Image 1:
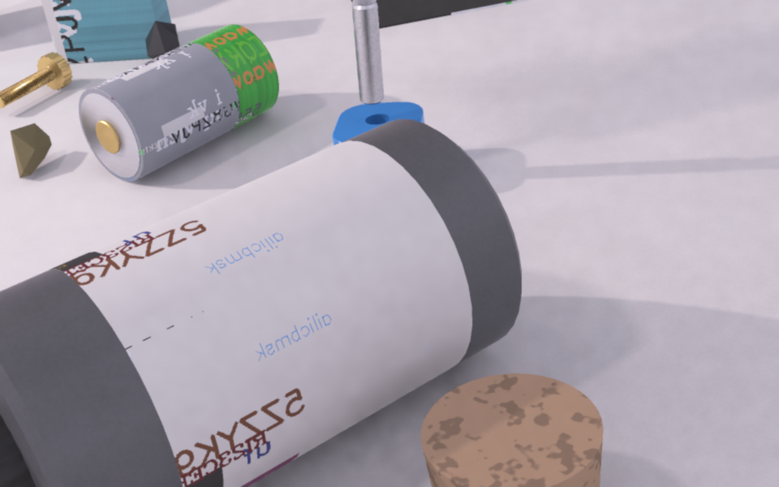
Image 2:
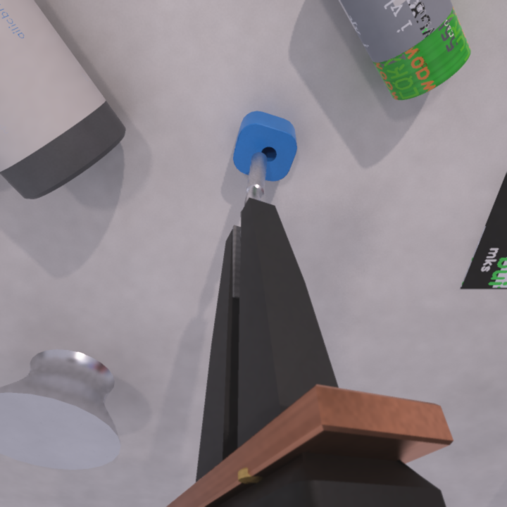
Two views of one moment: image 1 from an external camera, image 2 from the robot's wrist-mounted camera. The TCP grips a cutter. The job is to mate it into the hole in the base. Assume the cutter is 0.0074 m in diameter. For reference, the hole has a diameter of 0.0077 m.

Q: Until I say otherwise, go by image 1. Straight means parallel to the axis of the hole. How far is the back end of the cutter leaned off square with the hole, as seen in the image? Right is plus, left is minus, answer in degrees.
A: 3°
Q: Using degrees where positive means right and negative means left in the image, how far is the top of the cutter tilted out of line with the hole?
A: 3°
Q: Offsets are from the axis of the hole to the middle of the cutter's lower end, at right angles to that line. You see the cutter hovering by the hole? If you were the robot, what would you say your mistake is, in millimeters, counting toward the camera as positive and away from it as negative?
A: +4 mm
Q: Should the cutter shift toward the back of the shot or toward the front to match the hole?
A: Toward the back
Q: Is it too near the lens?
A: Yes
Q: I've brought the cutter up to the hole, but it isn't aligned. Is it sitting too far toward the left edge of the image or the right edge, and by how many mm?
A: The left edge, 1 mm
